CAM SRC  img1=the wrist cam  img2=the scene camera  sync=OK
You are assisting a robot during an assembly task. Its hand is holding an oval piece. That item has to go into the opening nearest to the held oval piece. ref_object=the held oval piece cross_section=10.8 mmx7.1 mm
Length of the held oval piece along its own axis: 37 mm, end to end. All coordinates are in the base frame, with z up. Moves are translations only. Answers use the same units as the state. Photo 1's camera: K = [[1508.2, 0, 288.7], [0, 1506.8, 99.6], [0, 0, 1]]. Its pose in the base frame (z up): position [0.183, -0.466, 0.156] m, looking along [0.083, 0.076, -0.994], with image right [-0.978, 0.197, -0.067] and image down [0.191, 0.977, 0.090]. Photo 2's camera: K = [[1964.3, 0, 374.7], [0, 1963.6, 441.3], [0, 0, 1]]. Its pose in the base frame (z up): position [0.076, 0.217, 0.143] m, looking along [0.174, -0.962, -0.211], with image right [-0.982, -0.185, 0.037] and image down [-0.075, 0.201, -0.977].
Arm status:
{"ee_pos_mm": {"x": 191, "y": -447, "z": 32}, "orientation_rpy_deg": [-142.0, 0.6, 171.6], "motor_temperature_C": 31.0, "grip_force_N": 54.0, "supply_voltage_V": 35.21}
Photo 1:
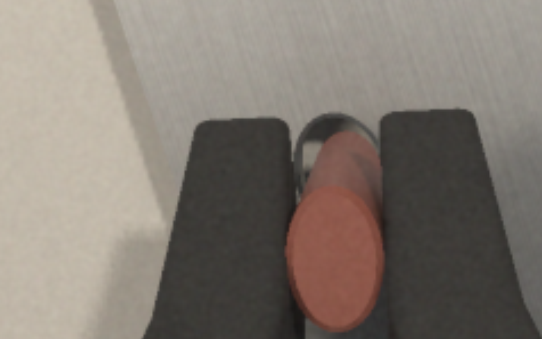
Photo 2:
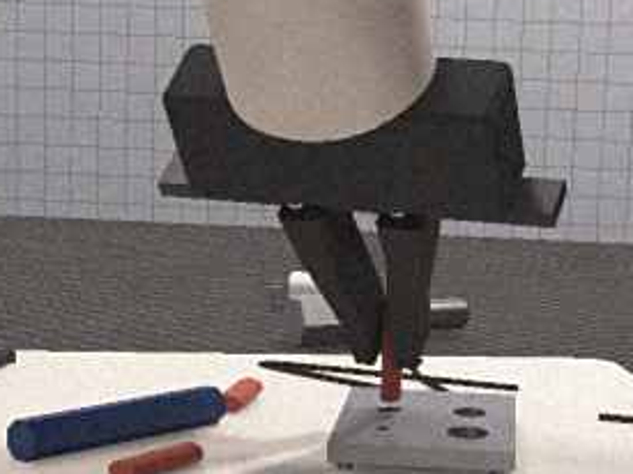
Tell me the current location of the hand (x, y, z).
{"x": 191, "y": -447, "z": 32}

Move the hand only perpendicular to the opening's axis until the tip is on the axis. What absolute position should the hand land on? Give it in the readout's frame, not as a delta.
{"x": 192, "y": -447, "z": 32}

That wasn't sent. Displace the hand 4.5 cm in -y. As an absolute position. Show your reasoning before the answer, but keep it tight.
Now at {"x": 191, "y": -447, "z": 32}
Move by {"x": 0, "y": -45, "z": 0}
x: 191 + 0 = 191
y: -447 - 45 = -492
z: 32 + 0 = 32
Answer: {"x": 191, "y": -492, "z": 32}
